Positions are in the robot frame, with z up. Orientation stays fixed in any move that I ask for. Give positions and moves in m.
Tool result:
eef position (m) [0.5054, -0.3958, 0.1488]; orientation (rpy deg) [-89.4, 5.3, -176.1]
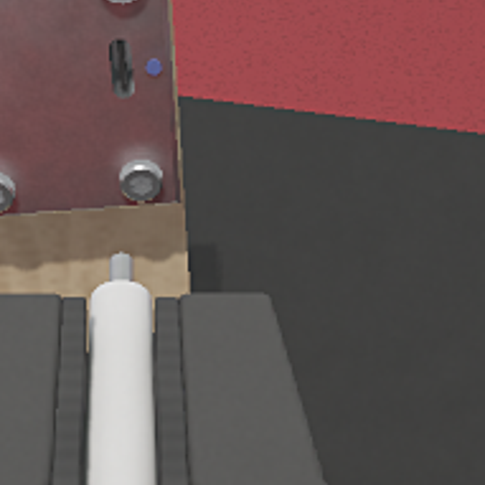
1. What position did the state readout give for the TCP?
[0.5054, -0.3958, 0.1488]
